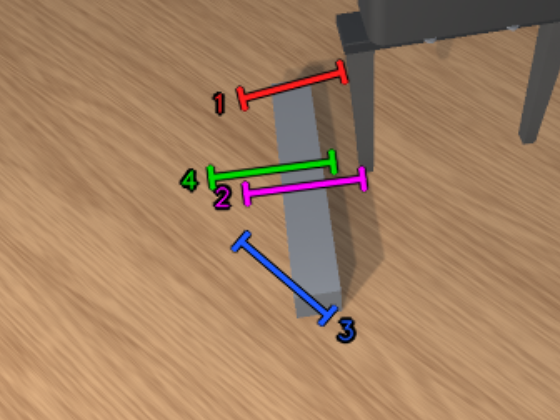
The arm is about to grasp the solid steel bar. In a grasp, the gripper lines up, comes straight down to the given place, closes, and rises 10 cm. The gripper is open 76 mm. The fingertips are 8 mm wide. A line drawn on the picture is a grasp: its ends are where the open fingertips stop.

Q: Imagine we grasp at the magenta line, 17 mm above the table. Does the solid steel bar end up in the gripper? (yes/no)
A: yes
